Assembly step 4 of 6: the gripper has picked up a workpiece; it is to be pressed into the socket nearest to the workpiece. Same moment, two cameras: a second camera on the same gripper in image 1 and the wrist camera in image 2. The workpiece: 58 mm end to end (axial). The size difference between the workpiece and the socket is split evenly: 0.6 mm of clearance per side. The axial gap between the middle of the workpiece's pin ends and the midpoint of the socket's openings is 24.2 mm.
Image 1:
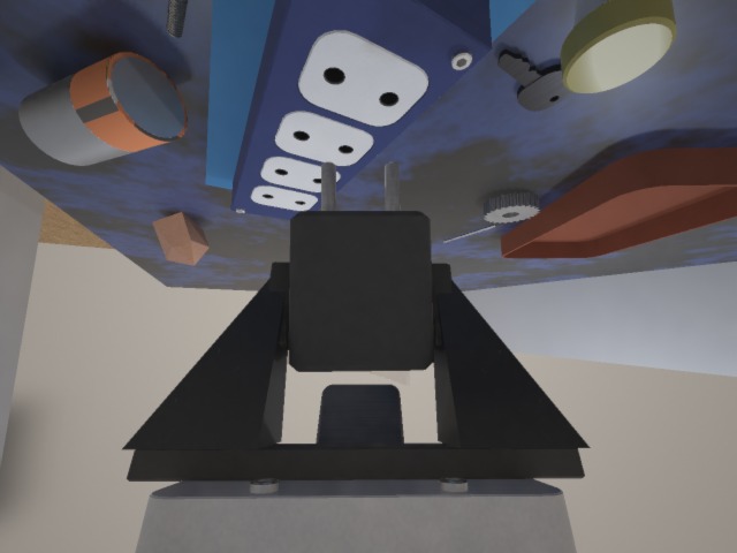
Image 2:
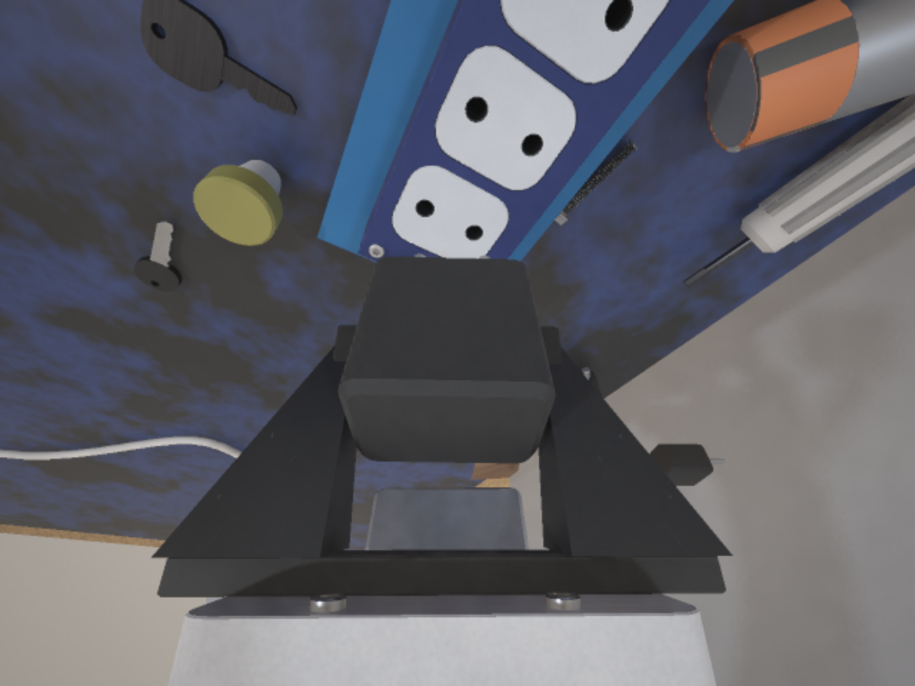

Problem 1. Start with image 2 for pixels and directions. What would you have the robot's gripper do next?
Swing the workpiece's tail end 3 deg away from the camera, pivoting on its tip. Roll it 28 deg clockwise, as seen from its tail end. Move the workpiece 0.6 mm left and 1.4 mm away from the camera. Then guide it straight in.
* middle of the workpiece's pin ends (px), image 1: (360, 164)
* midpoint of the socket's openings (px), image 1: (363, 88)
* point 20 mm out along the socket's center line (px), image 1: (362, 148)
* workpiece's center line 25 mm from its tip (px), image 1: (360, 246)
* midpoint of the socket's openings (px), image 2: (450, 221)
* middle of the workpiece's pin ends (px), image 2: (451, 260)
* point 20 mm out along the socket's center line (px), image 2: (449, 255)
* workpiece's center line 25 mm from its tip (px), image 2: (450, 315)
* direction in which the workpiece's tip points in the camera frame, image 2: [0.01, -0.71, 0.71]
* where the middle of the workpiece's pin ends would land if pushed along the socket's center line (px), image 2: (452, 217)
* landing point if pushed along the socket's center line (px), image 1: (361, 91)
